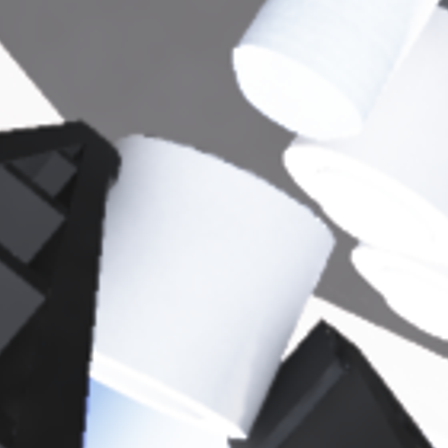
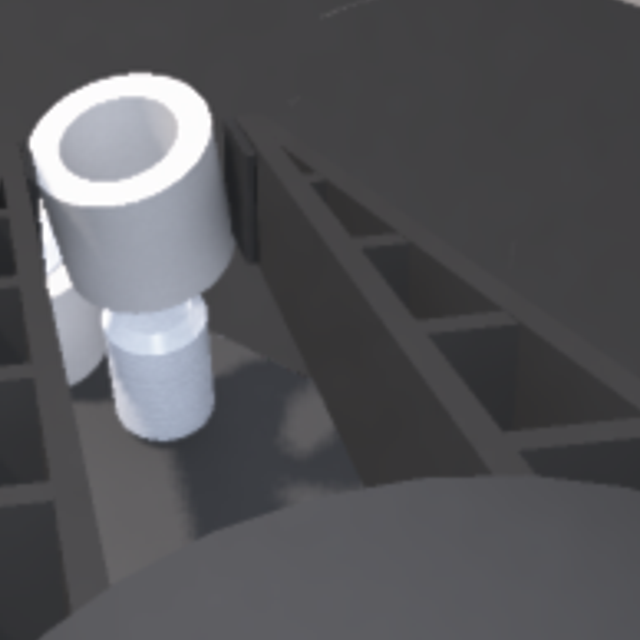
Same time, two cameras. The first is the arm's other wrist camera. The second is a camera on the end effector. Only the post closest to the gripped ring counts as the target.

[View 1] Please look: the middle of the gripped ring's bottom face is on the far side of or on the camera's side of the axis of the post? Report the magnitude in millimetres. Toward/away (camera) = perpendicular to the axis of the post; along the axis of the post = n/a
far side, 0.6 mm

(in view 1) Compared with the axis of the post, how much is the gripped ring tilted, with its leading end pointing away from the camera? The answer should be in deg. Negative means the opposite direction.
0

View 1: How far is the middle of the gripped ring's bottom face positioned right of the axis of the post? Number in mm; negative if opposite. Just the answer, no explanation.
-0.7

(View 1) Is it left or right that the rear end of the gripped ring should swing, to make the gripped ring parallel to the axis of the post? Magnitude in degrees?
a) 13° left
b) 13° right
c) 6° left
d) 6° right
c

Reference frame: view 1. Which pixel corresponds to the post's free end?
(286, 108)

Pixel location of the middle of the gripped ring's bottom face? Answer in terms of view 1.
(225, 192)

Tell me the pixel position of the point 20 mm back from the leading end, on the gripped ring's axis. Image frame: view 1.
(134, 382)

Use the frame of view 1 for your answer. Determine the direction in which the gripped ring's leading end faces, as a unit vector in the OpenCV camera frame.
[0.43, -0.87, 0.25]

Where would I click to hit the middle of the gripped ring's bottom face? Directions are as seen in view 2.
(149, 249)

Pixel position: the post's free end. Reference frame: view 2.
(152, 306)

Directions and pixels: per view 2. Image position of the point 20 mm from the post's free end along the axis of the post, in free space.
(139, 199)

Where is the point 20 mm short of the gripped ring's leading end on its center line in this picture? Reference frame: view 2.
(118, 139)

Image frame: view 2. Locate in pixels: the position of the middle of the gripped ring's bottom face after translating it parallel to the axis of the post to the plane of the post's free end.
(155, 301)

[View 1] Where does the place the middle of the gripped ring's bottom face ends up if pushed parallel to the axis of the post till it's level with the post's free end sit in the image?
(279, 106)

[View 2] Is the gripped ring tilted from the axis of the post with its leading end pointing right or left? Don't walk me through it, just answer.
right

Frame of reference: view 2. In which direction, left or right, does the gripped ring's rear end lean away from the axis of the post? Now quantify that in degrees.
left, 6°
